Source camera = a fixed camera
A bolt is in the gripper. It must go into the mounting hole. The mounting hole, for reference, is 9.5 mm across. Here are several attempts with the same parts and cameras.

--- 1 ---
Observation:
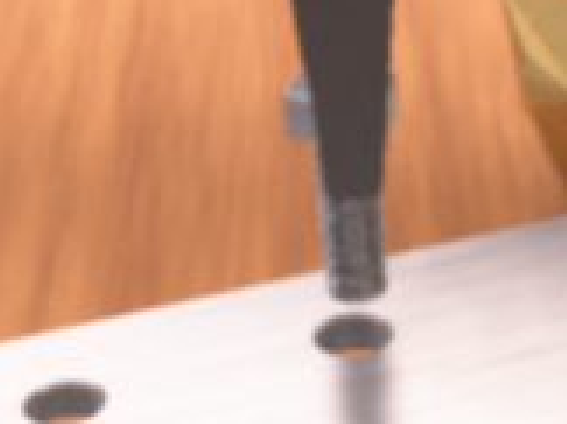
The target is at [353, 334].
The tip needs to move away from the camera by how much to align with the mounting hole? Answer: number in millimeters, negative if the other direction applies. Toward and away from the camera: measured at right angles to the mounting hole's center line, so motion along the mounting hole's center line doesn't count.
-1.2
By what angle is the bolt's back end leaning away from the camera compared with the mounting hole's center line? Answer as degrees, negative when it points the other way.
+6
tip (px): [357, 291]
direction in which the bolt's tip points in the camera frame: [0.05, 0.89, 0.45]

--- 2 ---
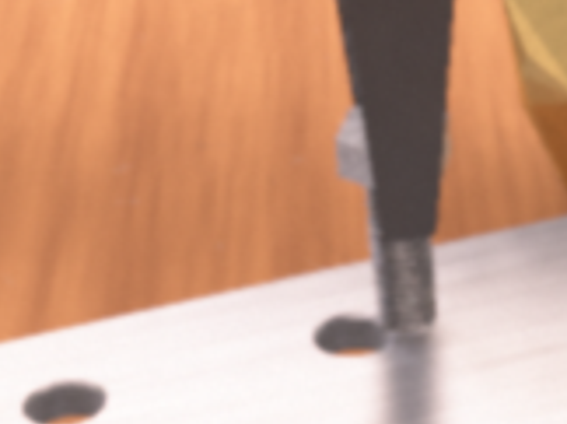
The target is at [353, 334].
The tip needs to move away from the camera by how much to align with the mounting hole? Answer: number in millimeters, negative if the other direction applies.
-0.7
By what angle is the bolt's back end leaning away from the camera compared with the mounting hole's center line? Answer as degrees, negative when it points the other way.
0
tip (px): [407, 320]
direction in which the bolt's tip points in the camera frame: [0.04, 0.84, 0.54]

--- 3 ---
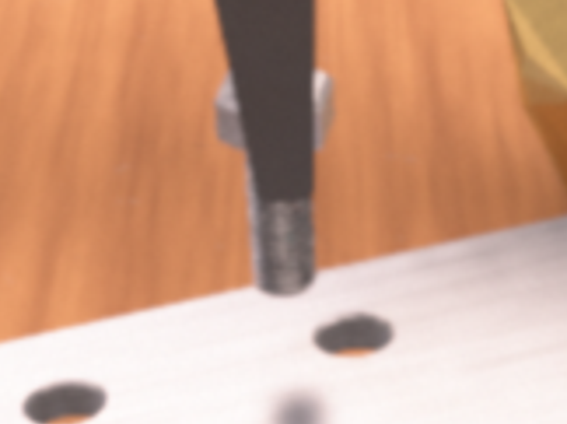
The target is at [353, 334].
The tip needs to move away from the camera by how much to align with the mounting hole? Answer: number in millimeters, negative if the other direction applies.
+0.7
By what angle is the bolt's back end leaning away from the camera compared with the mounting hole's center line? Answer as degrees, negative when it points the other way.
-5
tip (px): [285, 280]
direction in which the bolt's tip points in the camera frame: [-0.01, 0.79, 0.61]

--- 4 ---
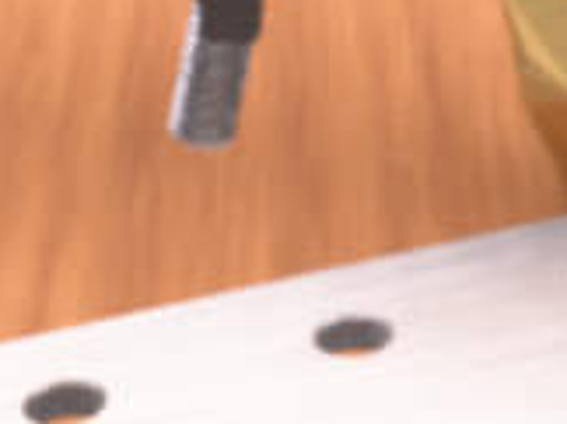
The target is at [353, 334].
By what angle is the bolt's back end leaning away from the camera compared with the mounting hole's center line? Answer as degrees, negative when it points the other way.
-5
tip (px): [201, 132]
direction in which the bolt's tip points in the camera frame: [-0.24, 0.79, 0.56]

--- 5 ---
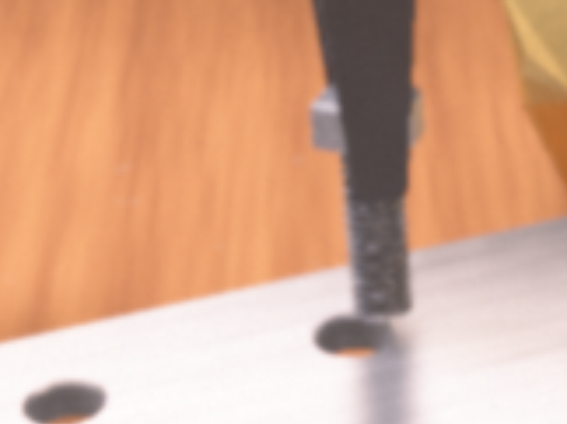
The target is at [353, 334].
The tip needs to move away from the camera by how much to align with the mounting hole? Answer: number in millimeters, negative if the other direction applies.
-0.7
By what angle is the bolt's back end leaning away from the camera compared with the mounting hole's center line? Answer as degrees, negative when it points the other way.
+12
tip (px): [382, 311]
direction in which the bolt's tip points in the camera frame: [0.05, 0.93, 0.35]
